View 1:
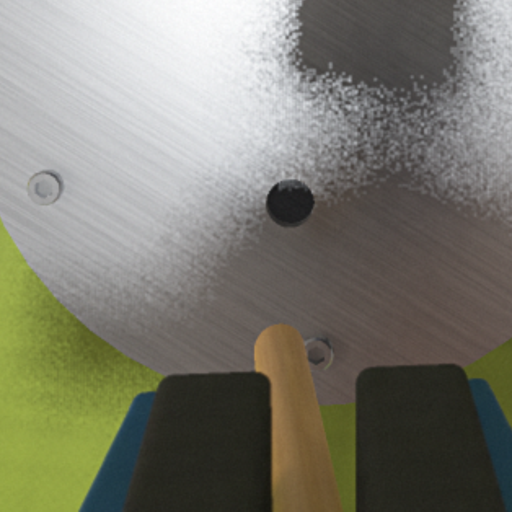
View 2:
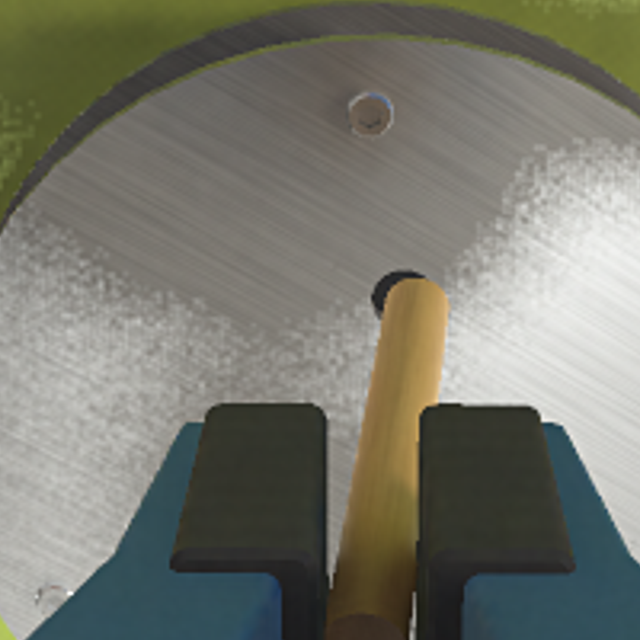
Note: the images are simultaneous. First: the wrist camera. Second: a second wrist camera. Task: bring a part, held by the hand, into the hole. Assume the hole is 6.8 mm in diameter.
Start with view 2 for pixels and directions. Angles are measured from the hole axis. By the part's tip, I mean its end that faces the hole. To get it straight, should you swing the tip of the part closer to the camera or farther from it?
farther
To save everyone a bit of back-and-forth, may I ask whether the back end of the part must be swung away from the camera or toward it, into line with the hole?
Toward
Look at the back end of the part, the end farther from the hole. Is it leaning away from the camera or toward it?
Away
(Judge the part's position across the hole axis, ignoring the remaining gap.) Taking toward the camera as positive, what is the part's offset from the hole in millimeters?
9.9 mm
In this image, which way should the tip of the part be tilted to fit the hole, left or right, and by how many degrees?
Left, 8 degrees
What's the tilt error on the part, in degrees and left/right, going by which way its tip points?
8° right
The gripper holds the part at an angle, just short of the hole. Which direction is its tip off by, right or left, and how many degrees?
Right, 8 degrees
